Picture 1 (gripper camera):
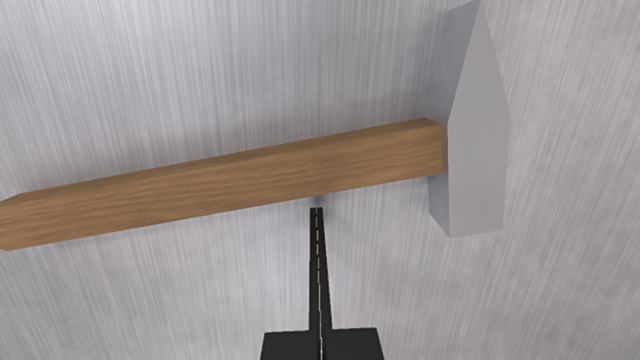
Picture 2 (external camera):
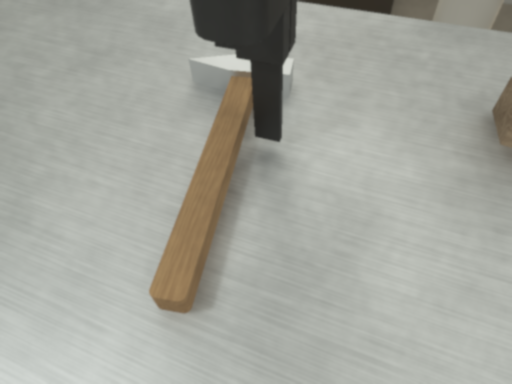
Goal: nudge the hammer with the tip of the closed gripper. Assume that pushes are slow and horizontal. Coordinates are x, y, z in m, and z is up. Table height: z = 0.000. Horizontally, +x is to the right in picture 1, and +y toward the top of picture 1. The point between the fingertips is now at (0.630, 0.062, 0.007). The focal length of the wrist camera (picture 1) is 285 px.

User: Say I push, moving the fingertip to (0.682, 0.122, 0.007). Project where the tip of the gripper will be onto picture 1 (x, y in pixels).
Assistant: (427, 113)

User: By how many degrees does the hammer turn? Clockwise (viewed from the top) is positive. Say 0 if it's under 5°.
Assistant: 51
